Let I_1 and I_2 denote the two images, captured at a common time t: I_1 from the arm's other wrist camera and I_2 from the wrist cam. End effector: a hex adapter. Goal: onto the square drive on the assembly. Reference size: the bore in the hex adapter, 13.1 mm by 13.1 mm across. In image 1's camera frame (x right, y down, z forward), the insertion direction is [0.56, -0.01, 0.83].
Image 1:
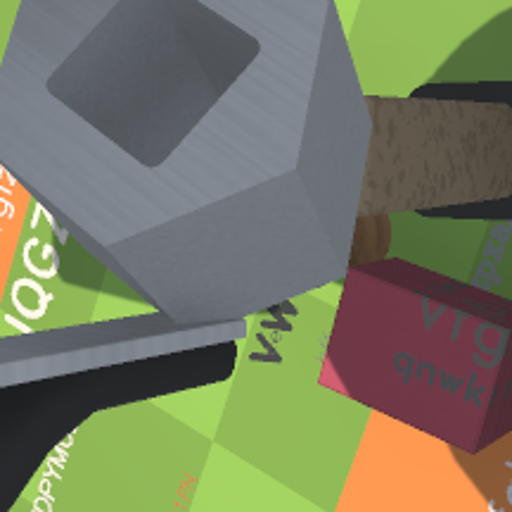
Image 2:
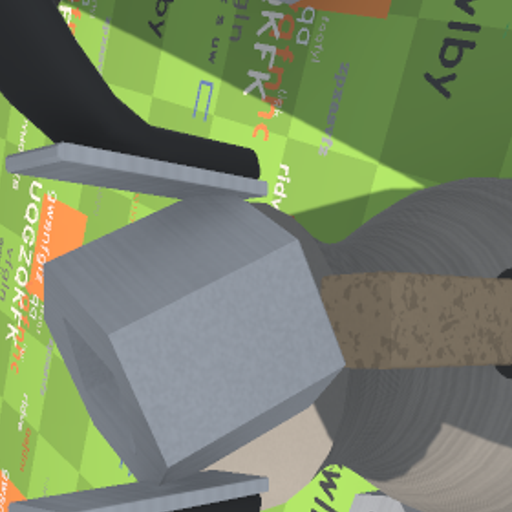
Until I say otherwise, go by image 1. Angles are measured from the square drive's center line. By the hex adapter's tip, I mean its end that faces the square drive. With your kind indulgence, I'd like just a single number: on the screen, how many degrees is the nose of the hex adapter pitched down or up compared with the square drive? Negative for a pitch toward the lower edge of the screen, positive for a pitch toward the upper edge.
-25°

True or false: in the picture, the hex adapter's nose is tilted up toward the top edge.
False

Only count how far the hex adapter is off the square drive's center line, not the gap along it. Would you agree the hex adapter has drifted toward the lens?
No

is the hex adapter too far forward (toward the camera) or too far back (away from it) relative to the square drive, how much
too far back, 1 mm

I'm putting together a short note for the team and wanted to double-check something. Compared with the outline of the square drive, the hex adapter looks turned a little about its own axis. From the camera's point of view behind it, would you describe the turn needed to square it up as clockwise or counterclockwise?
Counterclockwise

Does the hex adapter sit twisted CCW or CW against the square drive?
It sits twisted 31° CW.

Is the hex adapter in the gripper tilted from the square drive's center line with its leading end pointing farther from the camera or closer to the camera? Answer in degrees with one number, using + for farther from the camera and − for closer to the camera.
18

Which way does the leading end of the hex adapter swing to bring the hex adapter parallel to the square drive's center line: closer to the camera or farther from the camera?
closer

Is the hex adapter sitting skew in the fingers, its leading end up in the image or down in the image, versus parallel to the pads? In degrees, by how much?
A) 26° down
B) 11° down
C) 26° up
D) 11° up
A
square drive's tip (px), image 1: [316, 155]
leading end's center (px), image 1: [224, 186]
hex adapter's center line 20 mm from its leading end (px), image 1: [163, 87]
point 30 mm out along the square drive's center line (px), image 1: [152, 161]
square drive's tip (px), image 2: [354, 320]
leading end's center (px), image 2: [268, 297]
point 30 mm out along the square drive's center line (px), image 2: [172, 318]
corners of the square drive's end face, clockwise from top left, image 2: [320, 276], [390, 270], [391, 369], [320, 367]
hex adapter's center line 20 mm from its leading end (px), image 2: [126, 372]
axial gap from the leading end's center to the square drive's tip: 17 mm
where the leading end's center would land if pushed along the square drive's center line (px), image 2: [360, 300]
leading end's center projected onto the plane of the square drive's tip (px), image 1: [306, 180]
